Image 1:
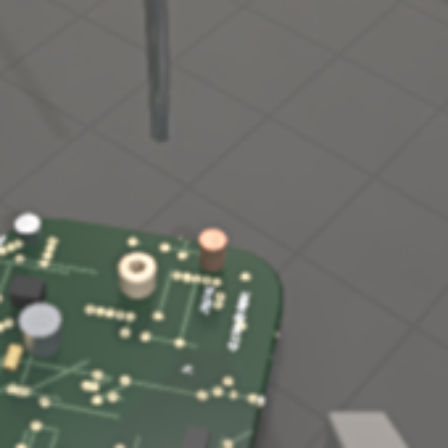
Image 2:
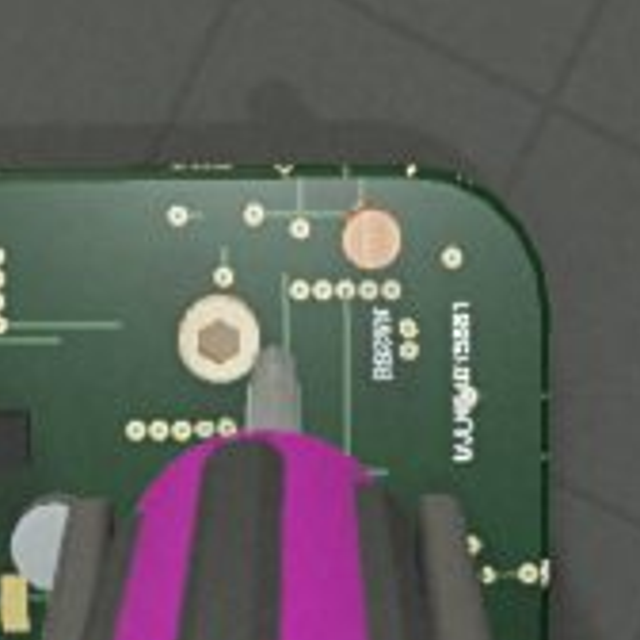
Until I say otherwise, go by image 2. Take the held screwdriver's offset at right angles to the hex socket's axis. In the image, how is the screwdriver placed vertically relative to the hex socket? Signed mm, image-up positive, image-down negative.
+1.8 mm
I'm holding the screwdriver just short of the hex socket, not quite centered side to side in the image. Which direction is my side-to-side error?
Rightward.
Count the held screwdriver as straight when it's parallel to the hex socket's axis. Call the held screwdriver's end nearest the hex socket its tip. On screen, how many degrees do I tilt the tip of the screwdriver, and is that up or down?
2°, down
